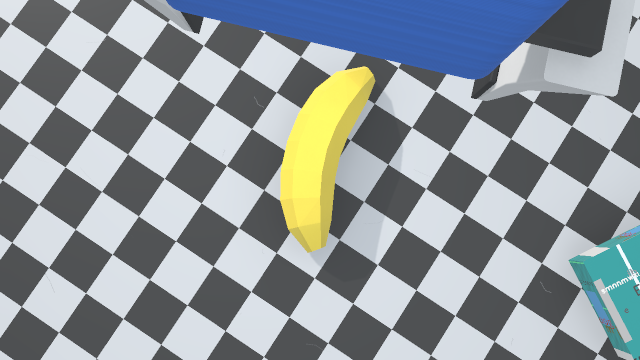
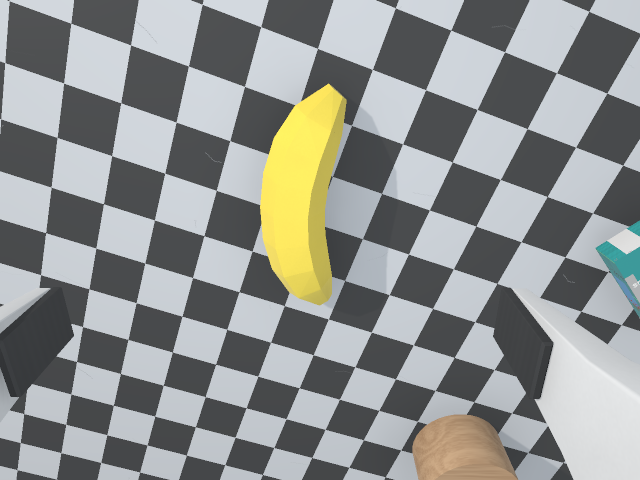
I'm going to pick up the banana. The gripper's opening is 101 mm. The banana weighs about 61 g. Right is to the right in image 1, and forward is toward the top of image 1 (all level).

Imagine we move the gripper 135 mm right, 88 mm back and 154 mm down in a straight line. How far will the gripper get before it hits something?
About 179 mm
